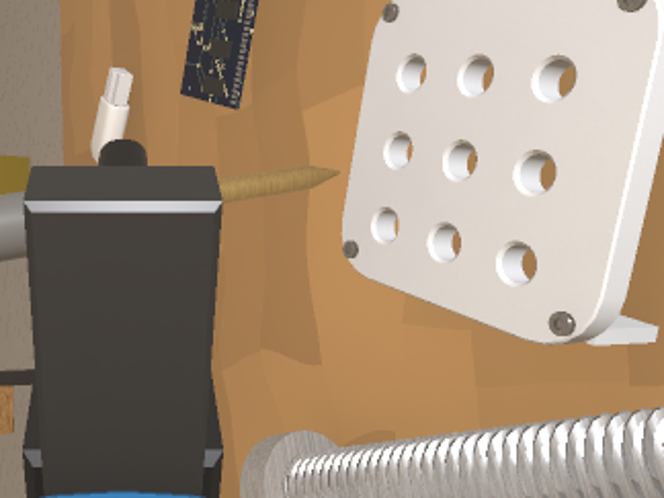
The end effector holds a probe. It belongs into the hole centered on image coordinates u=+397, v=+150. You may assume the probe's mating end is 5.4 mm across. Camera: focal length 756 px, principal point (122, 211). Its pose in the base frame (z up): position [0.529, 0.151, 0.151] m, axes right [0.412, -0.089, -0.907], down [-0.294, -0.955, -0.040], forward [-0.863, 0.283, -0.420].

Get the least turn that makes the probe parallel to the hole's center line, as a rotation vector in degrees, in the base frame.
[-9, 9, 0]
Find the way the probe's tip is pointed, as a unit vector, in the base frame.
[0.15, 0.16, -0.98]
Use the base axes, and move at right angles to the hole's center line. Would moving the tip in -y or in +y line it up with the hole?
+y
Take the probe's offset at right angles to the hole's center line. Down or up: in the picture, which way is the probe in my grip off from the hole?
down
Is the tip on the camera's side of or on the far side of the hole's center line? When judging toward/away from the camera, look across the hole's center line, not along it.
far side
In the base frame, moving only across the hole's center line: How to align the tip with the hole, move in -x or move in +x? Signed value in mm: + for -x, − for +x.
-11
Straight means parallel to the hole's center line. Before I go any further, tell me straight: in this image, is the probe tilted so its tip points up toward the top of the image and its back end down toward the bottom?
Yes
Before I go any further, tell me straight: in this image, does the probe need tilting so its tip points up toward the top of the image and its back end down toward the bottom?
No
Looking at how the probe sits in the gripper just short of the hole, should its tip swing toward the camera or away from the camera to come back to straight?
Its tip should swing 4° away from the camera.
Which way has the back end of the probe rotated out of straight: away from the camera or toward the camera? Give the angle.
Away from the camera, 4°
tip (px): (338, 172)
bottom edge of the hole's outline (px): (395, 166)
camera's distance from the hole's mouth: 18.1 cm
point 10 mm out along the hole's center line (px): (363, 147)
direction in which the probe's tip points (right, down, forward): [0.93, -0.16, 0.32]
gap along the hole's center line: 8 mm
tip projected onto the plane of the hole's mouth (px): (364, 174)
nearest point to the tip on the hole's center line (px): (371, 148)
